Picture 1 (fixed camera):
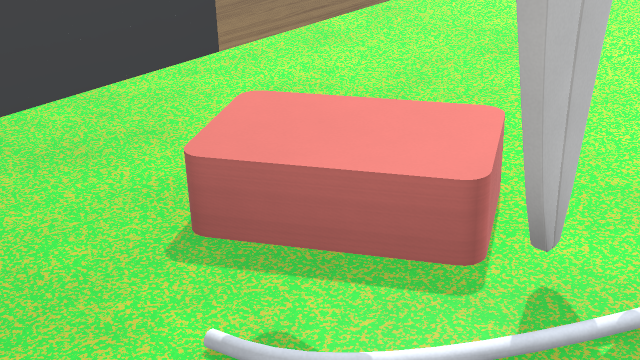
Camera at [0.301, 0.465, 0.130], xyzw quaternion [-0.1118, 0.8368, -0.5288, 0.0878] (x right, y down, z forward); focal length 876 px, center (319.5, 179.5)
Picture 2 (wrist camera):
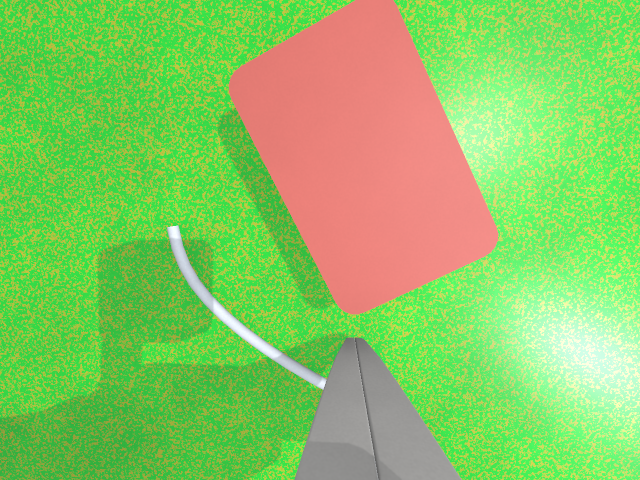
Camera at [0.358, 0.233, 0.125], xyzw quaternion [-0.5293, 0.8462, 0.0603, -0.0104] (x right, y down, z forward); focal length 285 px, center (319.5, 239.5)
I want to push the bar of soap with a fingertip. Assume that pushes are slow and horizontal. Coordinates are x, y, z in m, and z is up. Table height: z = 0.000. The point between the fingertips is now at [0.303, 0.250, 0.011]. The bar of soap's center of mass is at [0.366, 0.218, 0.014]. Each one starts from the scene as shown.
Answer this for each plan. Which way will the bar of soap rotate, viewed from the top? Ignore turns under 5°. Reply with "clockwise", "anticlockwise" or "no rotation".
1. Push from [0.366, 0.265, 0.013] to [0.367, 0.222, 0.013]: no rotation
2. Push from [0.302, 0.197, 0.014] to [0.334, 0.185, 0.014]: anticlockwise
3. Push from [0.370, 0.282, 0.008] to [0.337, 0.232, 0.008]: anticlockwise
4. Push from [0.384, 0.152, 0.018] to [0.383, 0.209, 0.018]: anticlockwise
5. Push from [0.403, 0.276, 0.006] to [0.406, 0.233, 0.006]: clockwise
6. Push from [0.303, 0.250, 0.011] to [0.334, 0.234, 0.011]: no rotation
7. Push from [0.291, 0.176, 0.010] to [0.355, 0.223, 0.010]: clockwise
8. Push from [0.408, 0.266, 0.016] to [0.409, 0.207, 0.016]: clockwise
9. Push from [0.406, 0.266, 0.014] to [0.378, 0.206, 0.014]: clockwise
